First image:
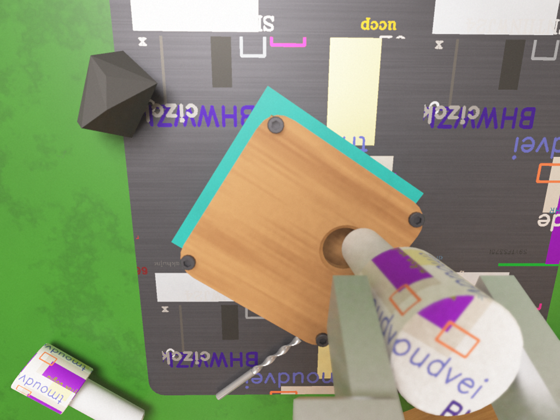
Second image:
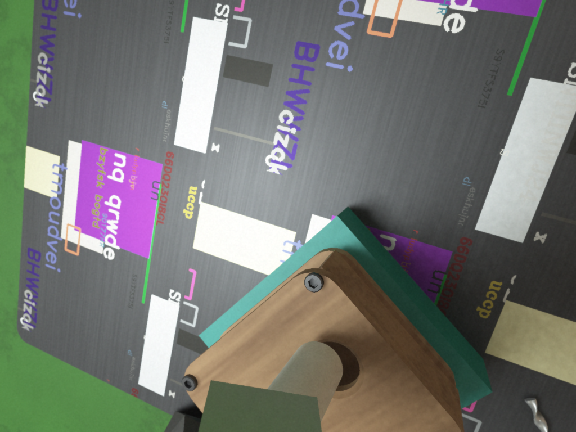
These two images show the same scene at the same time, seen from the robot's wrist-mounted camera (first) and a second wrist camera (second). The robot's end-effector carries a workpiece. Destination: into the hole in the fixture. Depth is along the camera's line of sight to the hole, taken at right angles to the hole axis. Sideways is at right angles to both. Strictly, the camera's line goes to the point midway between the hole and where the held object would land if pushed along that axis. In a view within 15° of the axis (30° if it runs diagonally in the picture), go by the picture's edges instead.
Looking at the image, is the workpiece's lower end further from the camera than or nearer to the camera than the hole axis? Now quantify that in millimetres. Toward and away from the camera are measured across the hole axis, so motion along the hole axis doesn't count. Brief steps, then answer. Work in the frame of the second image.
The second image: tip at [318, 363], hole at [331, 369]
The first image: tip at [361, 247], hole at [345, 250]
Let g be the gap along the axis, d the offset away from the second image's camera, and s the offset to the right in the second image
s ≈ -4.7 mm
In the second image it looks 0.3 mm out along the axis: 0.55 g + 0.83 d + 0.02 s = 0.3
In the first image it looks 1.9 mm out along the axis: 0.41 g - 0.52 d + 0.75 s = 1.9
Solving: g = 7.5 mm, d = -4.5 mm
So: 4.5 mm nearer
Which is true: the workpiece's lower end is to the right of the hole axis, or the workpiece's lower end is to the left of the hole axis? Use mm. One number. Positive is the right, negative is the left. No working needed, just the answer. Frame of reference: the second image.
-4.7
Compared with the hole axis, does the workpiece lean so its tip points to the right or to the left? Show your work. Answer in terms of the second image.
Tip at [318, 363]
10 mm back along its center line: [309, 379]
If it were straight, that would be at [311, 380]
The difference has a component of 1.9 px to the left
At about 3.3 px/mm, that's 1.9 / 3.3 = 0.6 mm
Its rear end leans asin(0.6 / 10) = 3° that way, so its tip points to the right
So: right
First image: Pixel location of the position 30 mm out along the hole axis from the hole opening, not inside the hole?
[361, 281]
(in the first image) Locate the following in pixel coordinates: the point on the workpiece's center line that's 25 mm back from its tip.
[380, 269]
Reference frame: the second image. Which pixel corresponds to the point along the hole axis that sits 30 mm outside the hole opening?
[309, 426]
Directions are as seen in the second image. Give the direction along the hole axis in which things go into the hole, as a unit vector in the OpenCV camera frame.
[0.32, -0.18, 0.93]
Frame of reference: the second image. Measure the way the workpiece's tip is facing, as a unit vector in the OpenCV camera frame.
[0.36, -0.13, 0.92]
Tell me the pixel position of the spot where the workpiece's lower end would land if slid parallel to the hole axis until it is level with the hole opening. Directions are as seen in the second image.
[324, 352]
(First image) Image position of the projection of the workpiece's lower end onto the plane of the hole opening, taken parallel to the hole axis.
[357, 240]
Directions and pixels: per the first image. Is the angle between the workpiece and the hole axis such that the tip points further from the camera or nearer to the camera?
further
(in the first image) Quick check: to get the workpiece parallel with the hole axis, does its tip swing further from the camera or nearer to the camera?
nearer
